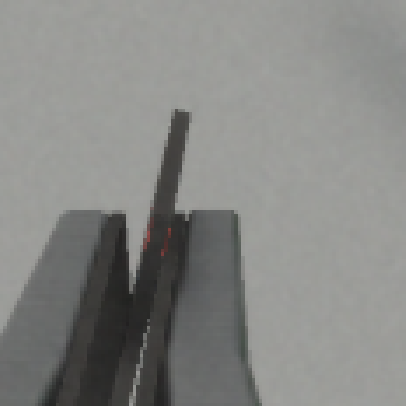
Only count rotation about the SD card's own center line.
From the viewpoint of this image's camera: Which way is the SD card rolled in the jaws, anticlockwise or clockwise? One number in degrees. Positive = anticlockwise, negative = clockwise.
-15.2

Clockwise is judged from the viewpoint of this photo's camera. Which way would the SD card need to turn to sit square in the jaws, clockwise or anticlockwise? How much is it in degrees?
anticlockwise, 15.2°

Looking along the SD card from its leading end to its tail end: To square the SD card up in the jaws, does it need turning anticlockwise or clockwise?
clockwise

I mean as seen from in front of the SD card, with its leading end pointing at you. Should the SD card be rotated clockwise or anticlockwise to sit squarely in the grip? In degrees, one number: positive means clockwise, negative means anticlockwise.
15.2
